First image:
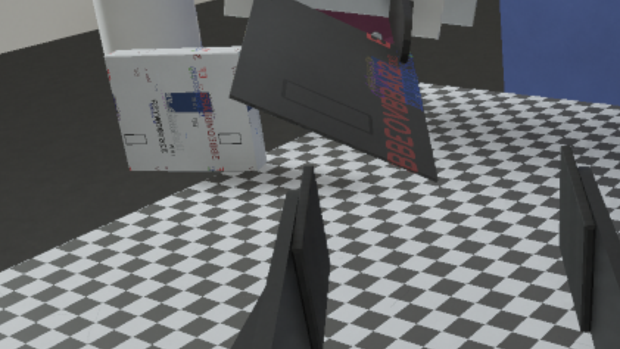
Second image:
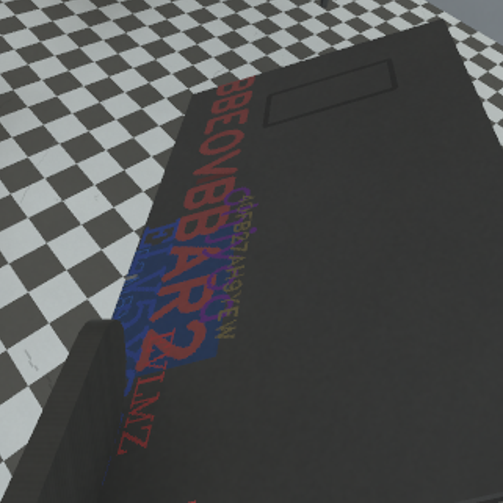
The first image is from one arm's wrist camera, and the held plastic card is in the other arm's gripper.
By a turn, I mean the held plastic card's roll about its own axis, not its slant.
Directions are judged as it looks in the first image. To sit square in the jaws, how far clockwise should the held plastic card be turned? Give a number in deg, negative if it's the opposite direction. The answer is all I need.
-19
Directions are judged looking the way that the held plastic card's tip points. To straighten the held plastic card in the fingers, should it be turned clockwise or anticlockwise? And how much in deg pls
clockwise, 19°
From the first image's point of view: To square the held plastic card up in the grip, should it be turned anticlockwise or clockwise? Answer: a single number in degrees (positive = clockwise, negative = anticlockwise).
-19
